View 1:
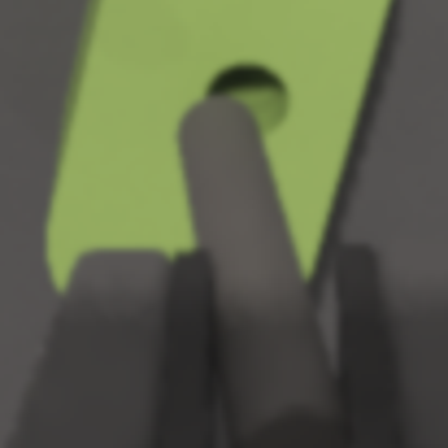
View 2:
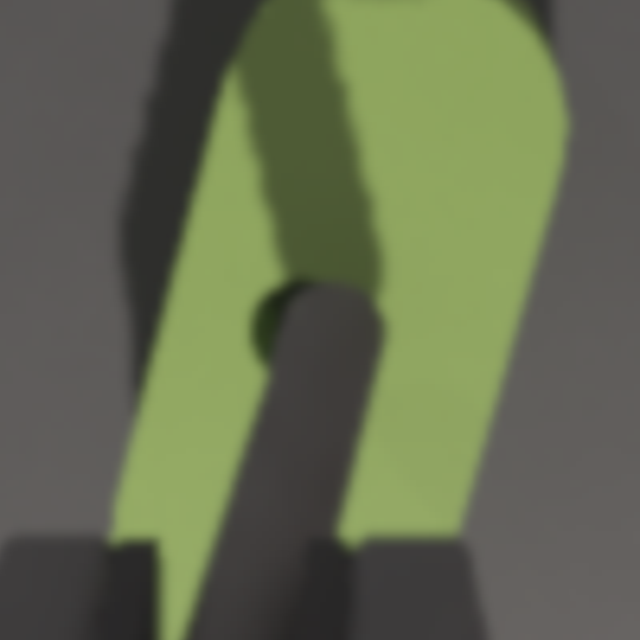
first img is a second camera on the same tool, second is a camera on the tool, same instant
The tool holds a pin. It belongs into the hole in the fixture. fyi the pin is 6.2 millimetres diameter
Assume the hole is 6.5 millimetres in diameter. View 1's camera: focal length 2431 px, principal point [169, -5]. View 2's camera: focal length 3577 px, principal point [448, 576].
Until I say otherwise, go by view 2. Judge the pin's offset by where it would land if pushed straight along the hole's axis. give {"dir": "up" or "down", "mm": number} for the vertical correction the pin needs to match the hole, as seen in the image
{"dir": "down", "mm": 0.8}
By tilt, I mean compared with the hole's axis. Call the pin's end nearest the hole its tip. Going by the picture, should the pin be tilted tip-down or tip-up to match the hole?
tip-down
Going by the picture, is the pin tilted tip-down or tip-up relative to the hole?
tip-up
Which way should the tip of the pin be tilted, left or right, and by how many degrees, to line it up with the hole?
Left, 4.2 degrees
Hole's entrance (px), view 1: [246, 101]
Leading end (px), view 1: [218, 134]
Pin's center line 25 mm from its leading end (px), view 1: [241, 235]
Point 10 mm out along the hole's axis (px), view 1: [247, 162]
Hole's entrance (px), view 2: [302, 331]
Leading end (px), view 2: [335, 329]
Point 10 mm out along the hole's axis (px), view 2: [295, 360]
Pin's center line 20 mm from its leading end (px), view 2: [298, 459]
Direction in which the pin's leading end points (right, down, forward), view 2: [0.07, -0.42, 0.91]
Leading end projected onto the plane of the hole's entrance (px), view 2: [337, 319]
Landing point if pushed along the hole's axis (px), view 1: [218, 112]
